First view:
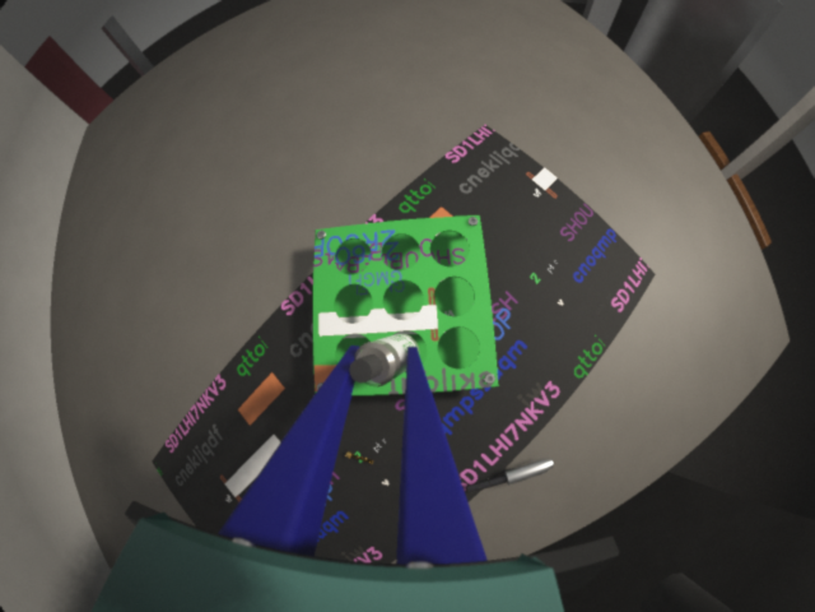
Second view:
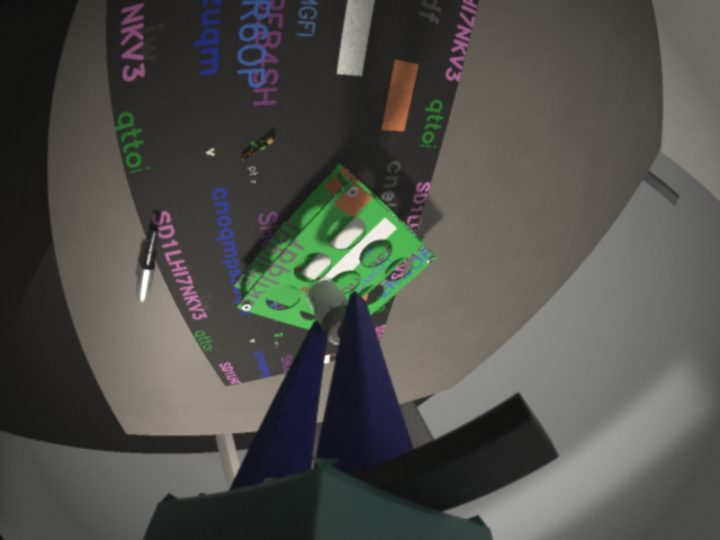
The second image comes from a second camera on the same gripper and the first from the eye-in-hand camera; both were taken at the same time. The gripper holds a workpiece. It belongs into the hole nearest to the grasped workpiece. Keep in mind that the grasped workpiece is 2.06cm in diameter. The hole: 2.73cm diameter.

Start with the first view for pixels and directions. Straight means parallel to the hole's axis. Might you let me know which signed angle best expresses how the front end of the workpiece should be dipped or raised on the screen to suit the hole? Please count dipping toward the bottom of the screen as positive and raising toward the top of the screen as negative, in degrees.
+12°
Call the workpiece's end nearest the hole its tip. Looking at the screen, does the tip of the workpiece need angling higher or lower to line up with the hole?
Lower
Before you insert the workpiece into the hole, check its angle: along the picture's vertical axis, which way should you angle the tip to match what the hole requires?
Down
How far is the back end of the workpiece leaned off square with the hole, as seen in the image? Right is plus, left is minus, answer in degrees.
-13°
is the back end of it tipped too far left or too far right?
left
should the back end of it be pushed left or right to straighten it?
right
